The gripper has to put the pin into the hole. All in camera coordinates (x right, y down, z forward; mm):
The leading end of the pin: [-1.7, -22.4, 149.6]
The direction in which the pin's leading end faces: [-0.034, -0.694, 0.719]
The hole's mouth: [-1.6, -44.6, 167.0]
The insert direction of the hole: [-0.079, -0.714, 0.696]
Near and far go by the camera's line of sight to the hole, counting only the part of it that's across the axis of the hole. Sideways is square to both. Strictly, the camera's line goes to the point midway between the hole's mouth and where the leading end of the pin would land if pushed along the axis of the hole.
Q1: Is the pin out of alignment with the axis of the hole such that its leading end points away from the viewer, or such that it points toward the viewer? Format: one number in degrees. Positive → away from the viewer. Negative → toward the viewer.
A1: 2

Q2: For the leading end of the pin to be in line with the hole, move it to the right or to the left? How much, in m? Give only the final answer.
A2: 0.0026 m right

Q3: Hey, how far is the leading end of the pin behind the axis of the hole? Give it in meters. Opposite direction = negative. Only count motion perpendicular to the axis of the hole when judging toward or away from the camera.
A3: 0.0028

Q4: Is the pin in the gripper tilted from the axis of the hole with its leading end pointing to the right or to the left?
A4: right
